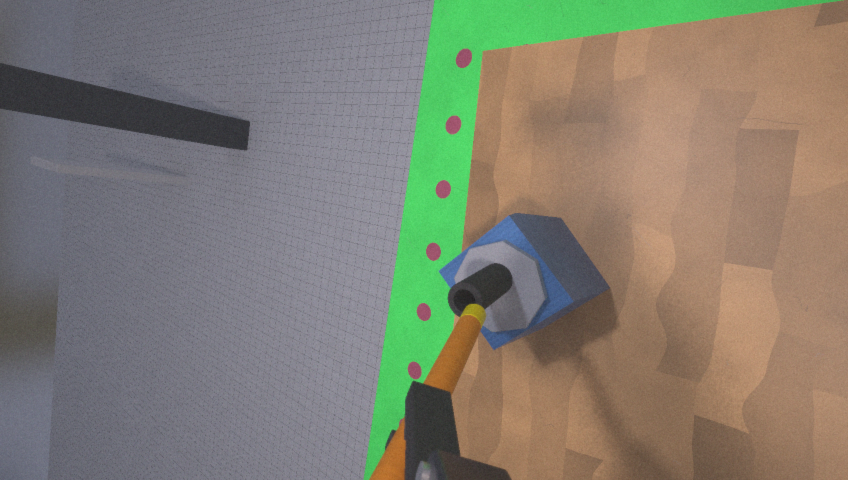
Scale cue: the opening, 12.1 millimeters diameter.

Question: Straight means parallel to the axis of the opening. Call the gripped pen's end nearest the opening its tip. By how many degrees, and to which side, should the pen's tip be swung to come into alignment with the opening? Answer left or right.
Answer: 10 degrees, right

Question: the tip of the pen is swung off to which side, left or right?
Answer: left

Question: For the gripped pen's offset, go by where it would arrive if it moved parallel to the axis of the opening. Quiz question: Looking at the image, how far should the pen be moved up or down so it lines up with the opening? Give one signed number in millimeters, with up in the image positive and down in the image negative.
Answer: +3 mm

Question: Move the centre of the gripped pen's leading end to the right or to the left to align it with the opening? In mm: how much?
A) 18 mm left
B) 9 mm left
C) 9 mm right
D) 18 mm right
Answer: B

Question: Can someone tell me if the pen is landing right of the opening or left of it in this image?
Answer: It's landing right of it.

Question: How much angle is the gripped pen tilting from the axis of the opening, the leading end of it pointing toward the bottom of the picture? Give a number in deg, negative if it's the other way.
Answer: -7

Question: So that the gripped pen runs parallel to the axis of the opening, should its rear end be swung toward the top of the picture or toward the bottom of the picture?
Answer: Up

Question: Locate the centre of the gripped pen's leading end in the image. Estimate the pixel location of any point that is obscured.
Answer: [475, 313]

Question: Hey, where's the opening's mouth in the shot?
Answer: [464, 300]

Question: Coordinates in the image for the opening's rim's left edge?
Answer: [453, 299]

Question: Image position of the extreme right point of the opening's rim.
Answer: [475, 302]

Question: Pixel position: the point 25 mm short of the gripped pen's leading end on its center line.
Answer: [462, 339]

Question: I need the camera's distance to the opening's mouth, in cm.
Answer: 22.5 cm

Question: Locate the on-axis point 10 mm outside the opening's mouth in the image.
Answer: [455, 306]

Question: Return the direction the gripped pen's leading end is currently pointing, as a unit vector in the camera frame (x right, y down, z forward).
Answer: [0.33, -0.30, 0.90]

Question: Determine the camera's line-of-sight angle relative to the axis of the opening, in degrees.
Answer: 30

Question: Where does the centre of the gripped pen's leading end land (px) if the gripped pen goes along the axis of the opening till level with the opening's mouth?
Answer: [481, 308]

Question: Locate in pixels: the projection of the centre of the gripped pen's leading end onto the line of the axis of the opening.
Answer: [458, 305]

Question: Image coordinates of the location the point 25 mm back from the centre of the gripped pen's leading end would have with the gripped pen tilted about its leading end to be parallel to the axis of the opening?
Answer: [452, 330]
